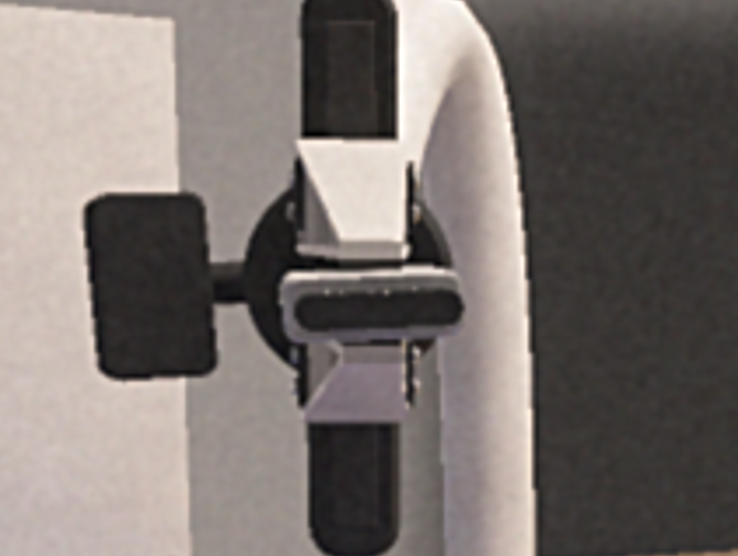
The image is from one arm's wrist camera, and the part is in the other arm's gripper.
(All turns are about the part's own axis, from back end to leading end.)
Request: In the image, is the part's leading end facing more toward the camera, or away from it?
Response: Toward

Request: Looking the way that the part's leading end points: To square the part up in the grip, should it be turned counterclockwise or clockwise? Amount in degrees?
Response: Counterclockwise, 3°

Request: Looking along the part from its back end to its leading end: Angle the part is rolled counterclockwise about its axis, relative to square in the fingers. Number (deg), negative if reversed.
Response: -3
